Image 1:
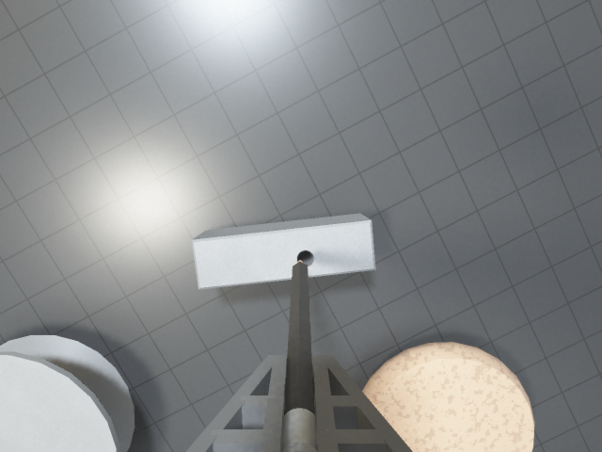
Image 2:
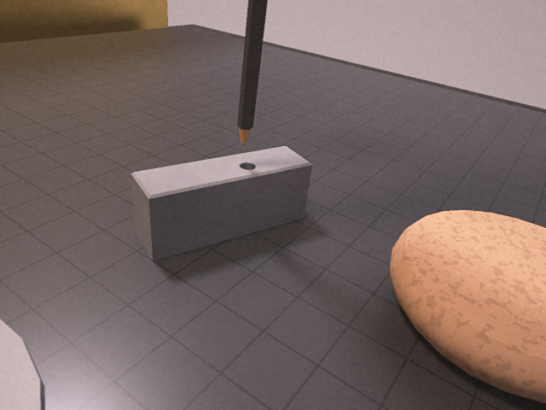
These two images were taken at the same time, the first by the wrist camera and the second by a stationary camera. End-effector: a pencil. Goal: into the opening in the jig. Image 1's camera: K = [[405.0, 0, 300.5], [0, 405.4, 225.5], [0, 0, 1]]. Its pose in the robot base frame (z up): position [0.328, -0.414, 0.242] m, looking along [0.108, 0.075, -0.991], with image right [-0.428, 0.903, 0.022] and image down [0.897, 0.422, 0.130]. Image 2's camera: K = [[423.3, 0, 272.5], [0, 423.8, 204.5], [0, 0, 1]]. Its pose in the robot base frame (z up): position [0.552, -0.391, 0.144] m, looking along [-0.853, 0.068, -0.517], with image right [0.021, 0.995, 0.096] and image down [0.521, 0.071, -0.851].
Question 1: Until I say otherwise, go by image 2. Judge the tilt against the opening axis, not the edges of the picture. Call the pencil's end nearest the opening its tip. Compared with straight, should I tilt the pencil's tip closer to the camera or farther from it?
Closer to the camera.
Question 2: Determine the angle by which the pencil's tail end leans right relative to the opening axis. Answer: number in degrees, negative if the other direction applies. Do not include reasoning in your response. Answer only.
2
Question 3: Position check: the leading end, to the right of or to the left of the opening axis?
left
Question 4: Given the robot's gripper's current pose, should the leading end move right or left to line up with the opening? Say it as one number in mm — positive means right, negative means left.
3.0
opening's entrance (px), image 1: [305, 258]
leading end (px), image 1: [300, 260]
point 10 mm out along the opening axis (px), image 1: [306, 263]
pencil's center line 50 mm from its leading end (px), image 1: [300, 310]
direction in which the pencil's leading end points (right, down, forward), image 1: [0.00, -0.25, 0.97]
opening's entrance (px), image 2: [247, 165]
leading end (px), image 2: [242, 148]
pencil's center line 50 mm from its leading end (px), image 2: [253, 43]
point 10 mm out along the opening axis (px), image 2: [249, 147]
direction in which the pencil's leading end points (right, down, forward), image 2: [-0.13, 0.78, 0.61]
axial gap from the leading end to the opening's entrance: 9.3 mm
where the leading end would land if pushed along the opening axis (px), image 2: [241, 165]
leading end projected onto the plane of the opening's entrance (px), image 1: [299, 256]
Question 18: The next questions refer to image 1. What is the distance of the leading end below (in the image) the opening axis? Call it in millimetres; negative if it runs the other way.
-1.3
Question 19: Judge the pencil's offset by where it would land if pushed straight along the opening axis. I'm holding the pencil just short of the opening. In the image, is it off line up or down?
up
